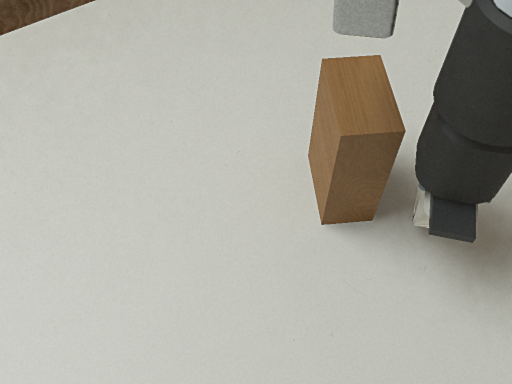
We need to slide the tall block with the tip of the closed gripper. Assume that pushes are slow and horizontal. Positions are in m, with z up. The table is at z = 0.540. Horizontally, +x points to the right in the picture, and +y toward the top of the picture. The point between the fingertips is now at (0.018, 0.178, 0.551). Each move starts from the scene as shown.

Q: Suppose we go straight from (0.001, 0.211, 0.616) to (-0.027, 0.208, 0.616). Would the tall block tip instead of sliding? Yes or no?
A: Yes

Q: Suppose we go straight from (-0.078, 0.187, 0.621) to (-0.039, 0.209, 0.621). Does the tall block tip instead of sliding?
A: Yes.

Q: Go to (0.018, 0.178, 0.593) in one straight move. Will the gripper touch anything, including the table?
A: No.
